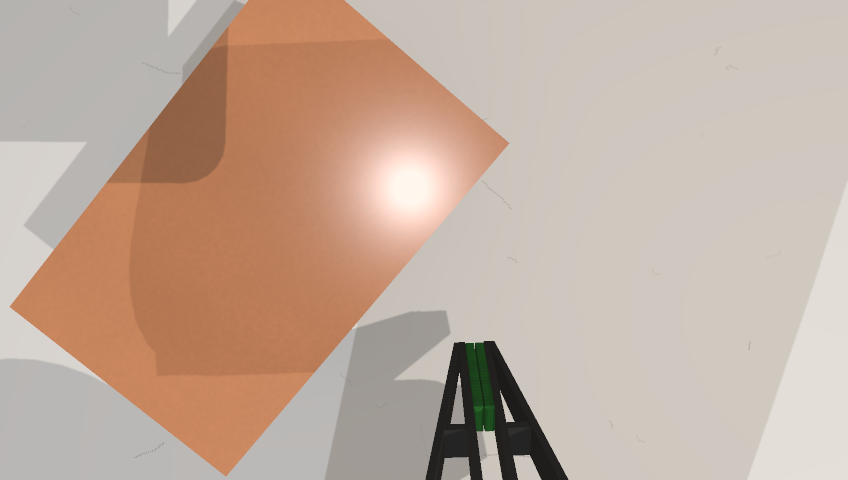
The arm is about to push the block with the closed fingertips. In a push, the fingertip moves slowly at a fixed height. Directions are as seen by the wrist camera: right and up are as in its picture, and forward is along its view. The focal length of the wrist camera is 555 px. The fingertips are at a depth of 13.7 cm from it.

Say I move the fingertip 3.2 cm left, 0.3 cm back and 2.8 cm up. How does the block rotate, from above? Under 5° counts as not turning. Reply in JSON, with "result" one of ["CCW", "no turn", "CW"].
{"result": "no turn"}
